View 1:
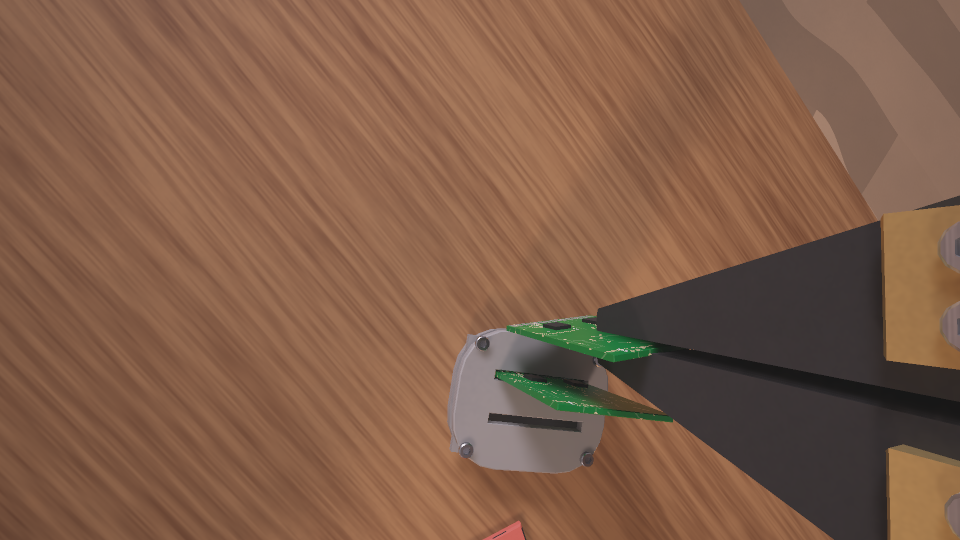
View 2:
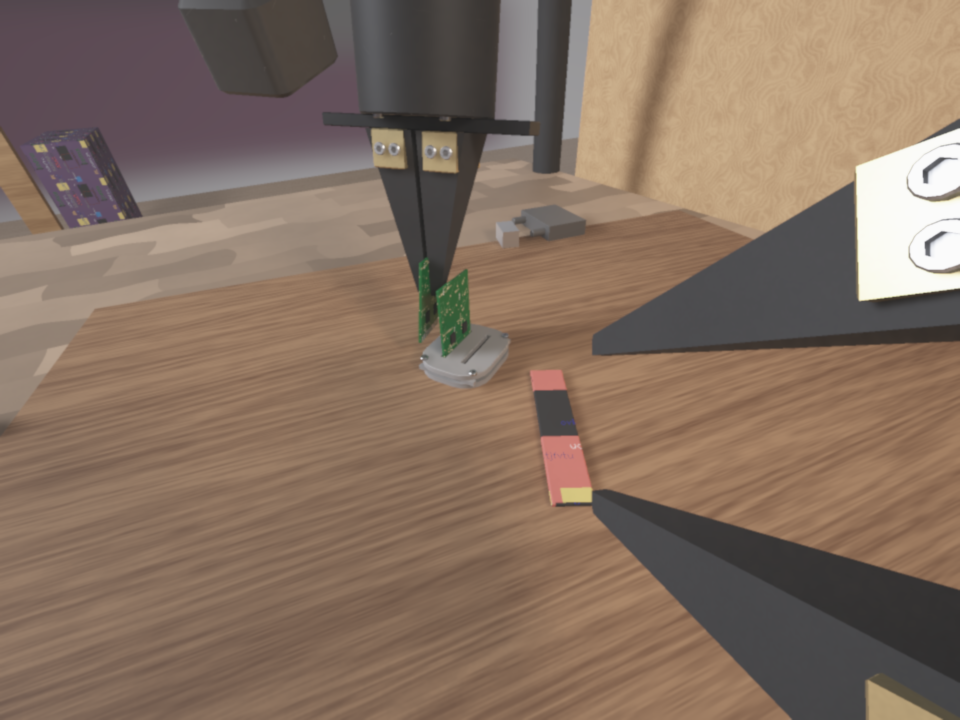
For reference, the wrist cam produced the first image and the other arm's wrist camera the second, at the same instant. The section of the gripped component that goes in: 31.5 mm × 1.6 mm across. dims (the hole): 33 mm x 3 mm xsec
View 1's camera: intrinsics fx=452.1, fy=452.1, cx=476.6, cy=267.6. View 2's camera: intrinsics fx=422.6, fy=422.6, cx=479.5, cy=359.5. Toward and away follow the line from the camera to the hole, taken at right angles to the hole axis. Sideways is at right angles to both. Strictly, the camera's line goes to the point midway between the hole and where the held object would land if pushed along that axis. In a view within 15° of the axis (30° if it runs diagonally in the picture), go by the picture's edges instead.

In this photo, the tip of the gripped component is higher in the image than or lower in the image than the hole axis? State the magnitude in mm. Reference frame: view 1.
higher, 31.1 mm
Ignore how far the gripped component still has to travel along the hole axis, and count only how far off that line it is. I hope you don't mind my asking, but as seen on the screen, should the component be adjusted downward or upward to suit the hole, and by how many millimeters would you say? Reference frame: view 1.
Downward, 31.1 mm
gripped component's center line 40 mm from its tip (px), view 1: [641, 342]
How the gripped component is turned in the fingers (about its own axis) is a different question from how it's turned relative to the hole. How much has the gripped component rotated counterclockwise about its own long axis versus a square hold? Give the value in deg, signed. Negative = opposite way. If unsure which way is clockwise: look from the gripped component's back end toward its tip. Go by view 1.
5
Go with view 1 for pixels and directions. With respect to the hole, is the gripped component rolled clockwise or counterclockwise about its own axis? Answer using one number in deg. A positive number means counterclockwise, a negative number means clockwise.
14
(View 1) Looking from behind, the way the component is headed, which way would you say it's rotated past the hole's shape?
Counterclockwise.
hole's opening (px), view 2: [476, 348]
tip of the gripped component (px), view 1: [549, 322]
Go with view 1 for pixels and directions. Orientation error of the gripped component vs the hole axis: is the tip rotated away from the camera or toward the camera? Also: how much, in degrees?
toward, 9°
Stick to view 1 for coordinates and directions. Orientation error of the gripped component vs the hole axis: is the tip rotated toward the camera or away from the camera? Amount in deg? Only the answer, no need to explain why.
toward, 9°
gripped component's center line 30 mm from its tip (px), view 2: [429, 286]
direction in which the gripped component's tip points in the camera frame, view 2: [-0.08, 0.86, 0.50]
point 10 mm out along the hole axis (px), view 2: [475, 334]
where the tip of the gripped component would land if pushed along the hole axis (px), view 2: [429, 337]
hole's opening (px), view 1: [536, 422]
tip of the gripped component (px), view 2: [429, 332]
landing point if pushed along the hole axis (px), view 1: [544, 321]
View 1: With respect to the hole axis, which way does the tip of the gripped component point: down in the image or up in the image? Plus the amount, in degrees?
0°
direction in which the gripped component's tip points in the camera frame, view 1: [-0.40, -0.01, 0.92]
